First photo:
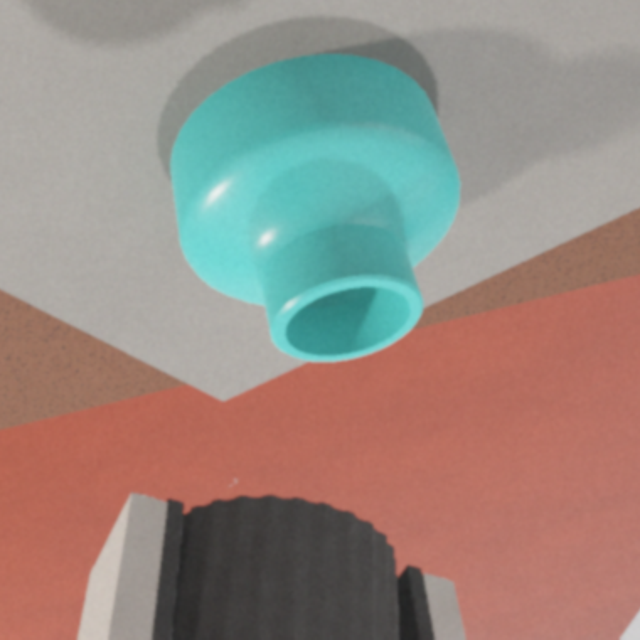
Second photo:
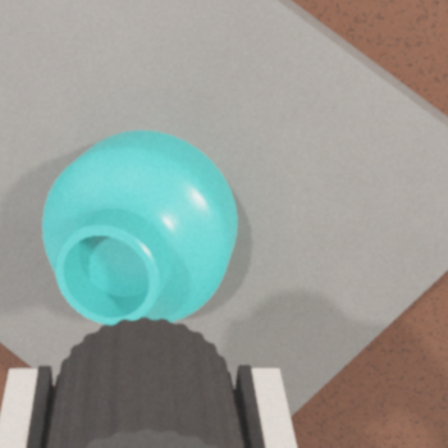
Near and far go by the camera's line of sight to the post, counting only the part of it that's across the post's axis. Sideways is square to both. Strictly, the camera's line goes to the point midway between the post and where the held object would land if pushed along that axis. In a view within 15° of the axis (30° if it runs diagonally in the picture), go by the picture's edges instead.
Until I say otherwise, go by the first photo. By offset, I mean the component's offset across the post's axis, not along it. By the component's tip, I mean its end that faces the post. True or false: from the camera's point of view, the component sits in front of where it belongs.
True

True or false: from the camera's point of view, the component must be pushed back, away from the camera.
True

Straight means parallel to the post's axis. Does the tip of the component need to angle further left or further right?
Further left

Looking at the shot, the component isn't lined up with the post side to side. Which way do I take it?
Right

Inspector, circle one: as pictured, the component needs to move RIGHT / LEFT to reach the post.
Right

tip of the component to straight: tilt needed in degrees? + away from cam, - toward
-11°

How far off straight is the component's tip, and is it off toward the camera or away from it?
11°, away from the camera
